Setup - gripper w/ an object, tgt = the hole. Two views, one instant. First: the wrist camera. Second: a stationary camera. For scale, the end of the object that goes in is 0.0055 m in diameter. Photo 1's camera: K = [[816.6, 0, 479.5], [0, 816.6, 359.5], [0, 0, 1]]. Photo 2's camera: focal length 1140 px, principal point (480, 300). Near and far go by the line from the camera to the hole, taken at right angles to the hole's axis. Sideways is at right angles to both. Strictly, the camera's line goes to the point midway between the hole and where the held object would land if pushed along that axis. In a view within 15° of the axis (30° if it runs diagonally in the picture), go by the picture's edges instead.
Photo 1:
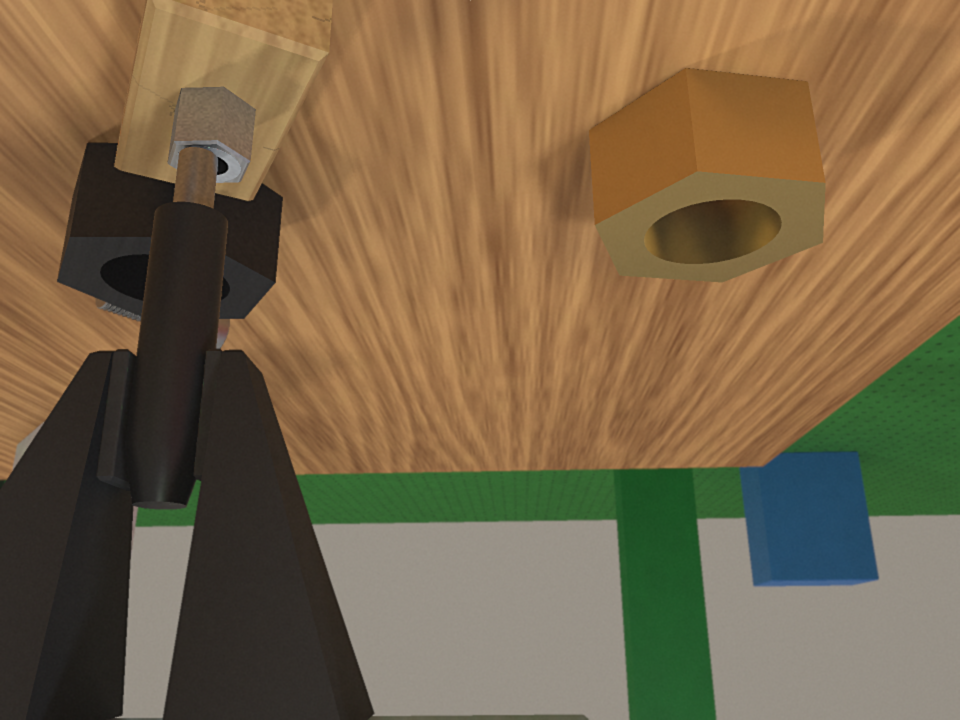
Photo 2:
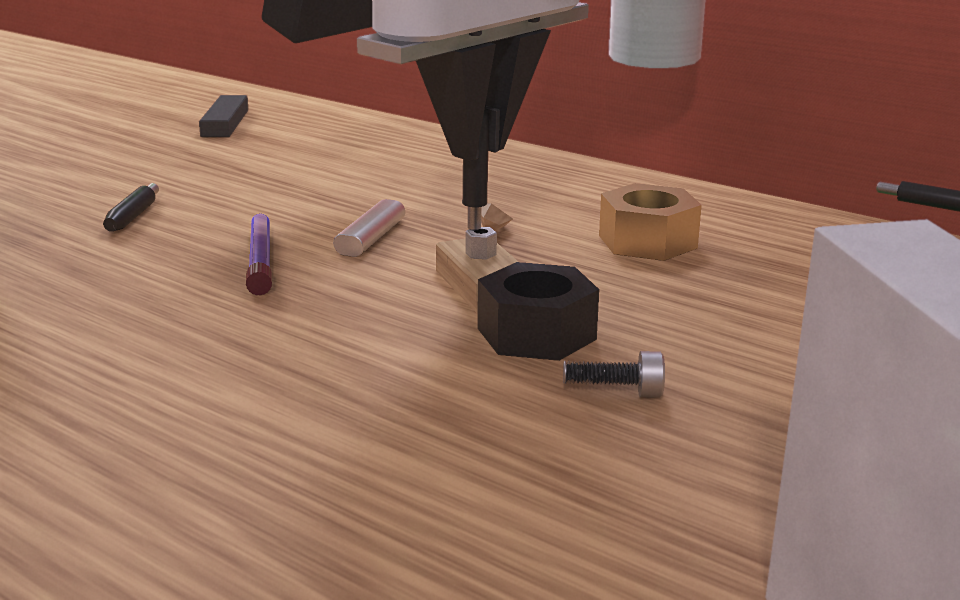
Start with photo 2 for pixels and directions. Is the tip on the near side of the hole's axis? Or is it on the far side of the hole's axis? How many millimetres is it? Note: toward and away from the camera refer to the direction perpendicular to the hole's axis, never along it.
far side, 1.8 mm

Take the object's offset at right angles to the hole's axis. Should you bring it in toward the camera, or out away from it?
In toward the camera

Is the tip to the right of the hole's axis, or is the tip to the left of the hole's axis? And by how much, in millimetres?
left, 2.7 mm

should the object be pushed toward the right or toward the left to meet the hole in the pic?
toward the right

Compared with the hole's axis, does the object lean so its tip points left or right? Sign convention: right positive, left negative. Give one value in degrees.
-1

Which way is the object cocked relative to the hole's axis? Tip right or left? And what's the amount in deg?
left, 1 degree
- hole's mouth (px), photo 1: (208, 164)
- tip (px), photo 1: (199, 152)
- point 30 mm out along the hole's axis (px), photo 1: (185, 350)
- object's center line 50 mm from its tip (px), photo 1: (161, 492)
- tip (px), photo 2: (474, 229)
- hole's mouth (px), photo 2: (481, 231)
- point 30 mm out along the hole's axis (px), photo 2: (481, 158)
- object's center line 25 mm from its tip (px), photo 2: (475, 169)
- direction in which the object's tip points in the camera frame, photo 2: [-0.02, 0.91, 0.41]
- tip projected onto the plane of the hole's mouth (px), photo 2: (474, 229)
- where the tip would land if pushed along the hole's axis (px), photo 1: (199, 151)

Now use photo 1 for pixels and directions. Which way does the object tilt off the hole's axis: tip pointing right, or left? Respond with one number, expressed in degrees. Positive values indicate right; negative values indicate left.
-1

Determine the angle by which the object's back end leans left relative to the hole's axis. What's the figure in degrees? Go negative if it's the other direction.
-1
